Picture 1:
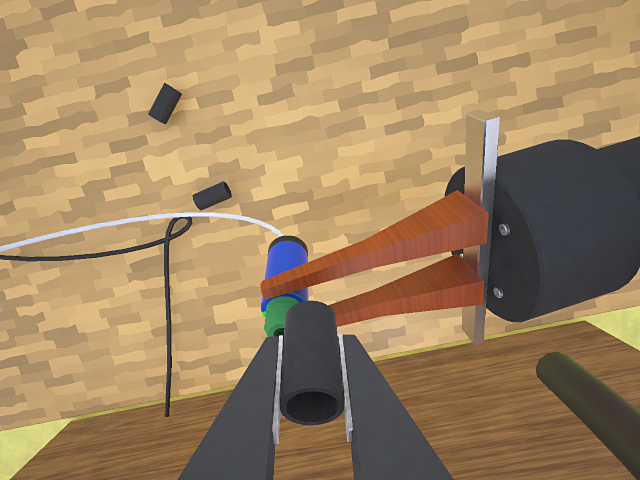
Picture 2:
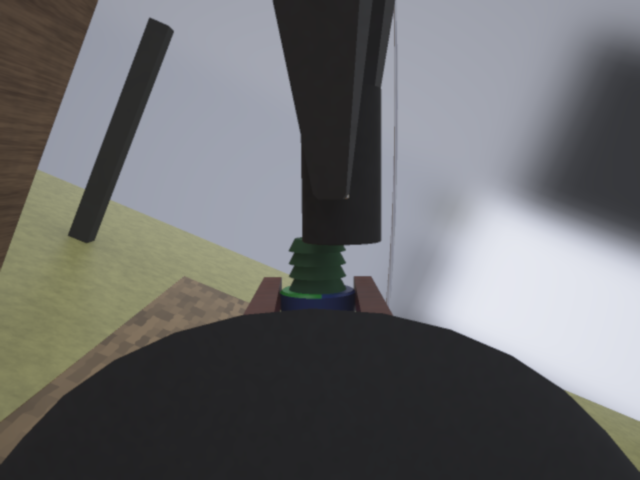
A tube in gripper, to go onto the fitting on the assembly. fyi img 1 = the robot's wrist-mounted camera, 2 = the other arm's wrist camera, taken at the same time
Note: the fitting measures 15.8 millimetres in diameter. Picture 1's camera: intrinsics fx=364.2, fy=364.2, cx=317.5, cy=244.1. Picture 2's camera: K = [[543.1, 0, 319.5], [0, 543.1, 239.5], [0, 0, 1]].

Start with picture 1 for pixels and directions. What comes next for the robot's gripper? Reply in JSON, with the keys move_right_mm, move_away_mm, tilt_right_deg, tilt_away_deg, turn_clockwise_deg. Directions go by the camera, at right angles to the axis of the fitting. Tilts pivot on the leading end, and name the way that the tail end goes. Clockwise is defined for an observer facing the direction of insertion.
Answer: {"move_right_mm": -10.6, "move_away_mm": 9.2, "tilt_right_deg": 0, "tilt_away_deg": 0, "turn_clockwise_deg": 0}
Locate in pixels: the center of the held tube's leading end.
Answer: [310, 318]
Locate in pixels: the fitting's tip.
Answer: [283, 334]
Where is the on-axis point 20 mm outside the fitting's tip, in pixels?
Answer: [280, 377]
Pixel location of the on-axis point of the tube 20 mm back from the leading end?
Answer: [311, 361]
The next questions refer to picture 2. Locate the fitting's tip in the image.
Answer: [317, 238]
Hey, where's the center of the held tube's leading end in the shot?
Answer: [341, 241]
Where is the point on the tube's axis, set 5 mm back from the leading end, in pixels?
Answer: [341, 221]
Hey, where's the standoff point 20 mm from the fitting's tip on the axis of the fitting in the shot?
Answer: [316, 164]
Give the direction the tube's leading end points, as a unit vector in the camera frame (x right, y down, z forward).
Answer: [0.01, 1.00, 0.09]
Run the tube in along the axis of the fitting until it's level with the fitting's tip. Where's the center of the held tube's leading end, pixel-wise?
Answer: [341, 242]
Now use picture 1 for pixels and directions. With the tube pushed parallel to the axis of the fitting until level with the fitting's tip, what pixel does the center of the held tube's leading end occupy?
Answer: [310, 318]
